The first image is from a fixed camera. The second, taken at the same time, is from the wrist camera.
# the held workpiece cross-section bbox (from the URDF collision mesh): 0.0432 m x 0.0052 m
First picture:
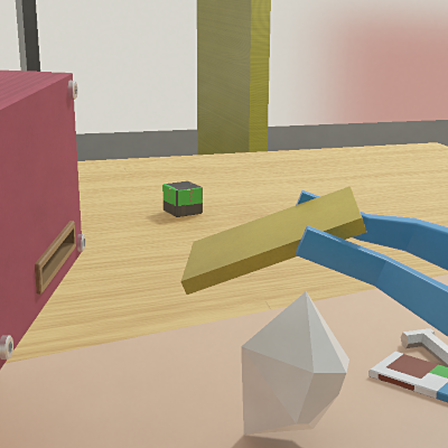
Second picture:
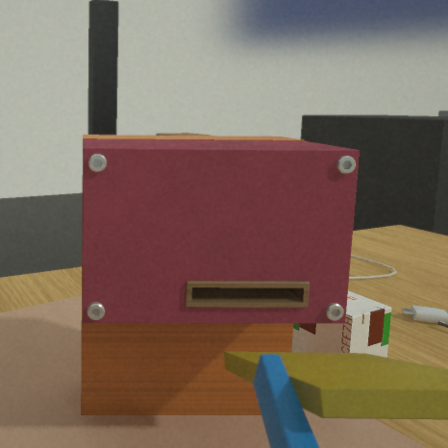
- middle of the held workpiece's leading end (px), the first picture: [190, 266]
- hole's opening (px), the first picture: [59, 255]
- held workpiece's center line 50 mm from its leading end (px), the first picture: [324, 219]
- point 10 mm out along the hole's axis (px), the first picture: [88, 255]
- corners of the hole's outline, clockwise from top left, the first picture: [73, 228], [74, 243], [43, 286], [41, 268]
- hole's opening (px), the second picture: [247, 295]
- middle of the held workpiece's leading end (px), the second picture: [295, 361]
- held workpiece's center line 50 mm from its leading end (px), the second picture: [396, 391]
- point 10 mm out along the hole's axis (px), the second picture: [256, 305]
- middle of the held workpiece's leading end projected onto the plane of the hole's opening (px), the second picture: [246, 302]
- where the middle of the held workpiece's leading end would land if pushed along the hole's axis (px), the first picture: [59, 263]
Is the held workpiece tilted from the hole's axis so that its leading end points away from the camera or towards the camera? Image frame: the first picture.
away
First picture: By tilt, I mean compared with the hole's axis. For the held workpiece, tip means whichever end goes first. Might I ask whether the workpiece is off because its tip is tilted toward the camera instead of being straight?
No
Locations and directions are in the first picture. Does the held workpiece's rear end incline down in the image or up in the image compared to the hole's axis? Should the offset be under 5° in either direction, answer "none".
up
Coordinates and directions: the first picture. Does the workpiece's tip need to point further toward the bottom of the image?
No
